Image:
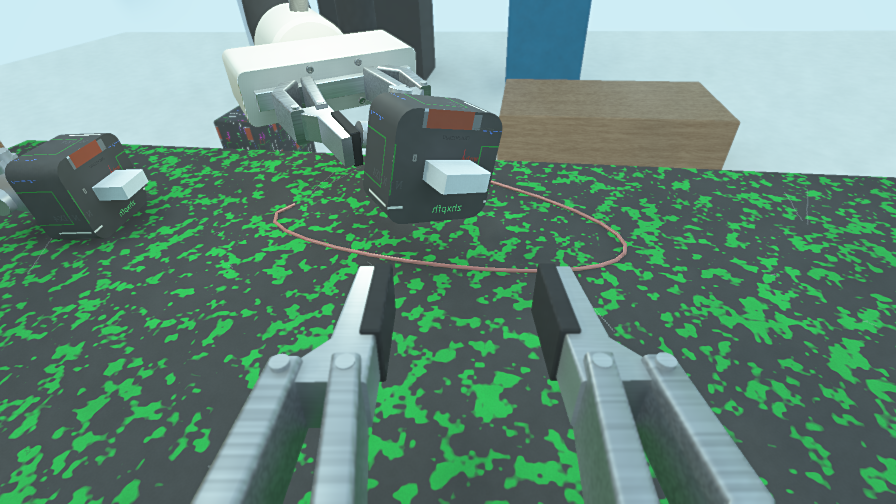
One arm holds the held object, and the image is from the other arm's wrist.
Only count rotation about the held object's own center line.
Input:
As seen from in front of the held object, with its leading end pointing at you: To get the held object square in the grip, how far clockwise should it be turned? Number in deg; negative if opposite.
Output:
-14
